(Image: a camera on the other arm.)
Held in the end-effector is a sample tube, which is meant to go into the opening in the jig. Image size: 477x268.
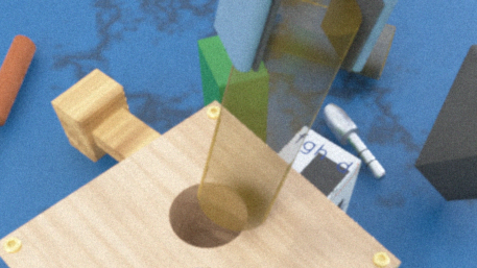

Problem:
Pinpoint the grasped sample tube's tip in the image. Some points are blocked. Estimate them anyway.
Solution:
(233, 202)
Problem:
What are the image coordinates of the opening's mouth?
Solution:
(208, 214)
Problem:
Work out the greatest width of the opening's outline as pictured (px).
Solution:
79 px
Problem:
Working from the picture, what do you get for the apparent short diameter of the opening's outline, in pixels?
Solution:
66 px
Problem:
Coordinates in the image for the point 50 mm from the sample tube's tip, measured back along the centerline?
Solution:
(274, 92)
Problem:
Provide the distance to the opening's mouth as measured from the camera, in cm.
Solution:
19.4 cm
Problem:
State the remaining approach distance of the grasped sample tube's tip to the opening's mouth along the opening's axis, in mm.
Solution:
3.5 mm
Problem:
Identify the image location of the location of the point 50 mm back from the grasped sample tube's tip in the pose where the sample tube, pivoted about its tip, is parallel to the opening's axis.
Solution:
(228, 97)
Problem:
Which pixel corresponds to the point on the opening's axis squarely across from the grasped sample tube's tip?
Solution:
(207, 208)
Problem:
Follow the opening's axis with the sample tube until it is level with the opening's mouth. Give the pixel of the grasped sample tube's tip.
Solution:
(234, 207)
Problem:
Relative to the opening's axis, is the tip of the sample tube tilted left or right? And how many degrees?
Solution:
Left, 16°
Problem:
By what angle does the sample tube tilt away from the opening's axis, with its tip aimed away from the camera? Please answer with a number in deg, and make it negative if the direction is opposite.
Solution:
-4
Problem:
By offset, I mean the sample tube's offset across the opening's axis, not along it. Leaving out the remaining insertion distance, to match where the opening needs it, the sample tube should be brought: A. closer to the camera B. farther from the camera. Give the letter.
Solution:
A
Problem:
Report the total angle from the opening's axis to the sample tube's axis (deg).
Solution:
16°
